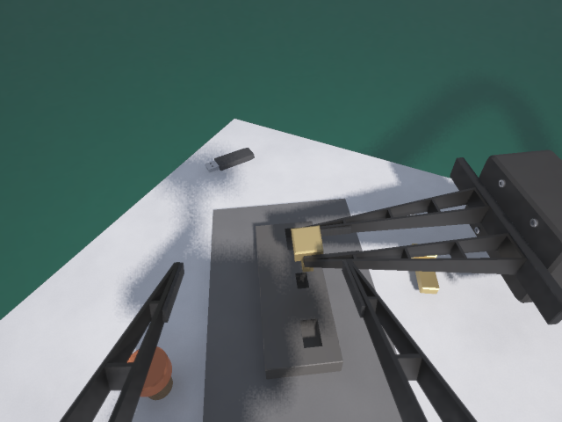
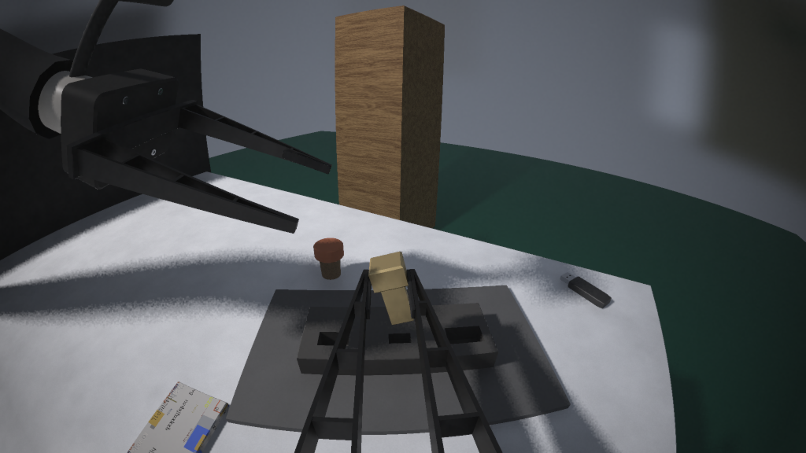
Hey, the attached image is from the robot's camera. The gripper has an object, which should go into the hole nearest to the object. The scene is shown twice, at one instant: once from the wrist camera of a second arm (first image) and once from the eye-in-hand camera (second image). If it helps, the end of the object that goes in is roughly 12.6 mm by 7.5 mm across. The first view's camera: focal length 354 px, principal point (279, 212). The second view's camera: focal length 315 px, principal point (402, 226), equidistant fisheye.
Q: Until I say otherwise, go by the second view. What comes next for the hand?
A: Swing the object's tail end 14° right and 2° closer to the camera, pivoting on its tip. Shift the object 2 mm left and 3 mm farther from the camera. Then slide it straight in.
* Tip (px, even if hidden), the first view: (306, 263)
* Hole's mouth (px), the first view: (302, 280)
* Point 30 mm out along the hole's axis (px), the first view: (303, 255)
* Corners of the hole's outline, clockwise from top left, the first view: (295, 273), (306, 272), (309, 287), (297, 289)
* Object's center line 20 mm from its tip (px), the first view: (306, 252)
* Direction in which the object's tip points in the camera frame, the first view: [0.06, 0.50, 0.86]
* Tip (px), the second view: (402, 319)
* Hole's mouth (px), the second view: (399, 338)
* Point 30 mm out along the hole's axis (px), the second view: (400, 301)
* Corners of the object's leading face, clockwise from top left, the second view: (393, 318), (411, 314), (412, 320), (393, 324)
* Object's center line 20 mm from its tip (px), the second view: (394, 292)
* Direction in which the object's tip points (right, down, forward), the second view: [0.23, 0.90, 0.37]
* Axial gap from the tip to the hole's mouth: 18 mm
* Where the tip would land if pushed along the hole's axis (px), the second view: (402, 341)
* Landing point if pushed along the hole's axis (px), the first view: (306, 278)

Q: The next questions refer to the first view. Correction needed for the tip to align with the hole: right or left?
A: Left

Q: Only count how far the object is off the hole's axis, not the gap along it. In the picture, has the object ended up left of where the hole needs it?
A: No
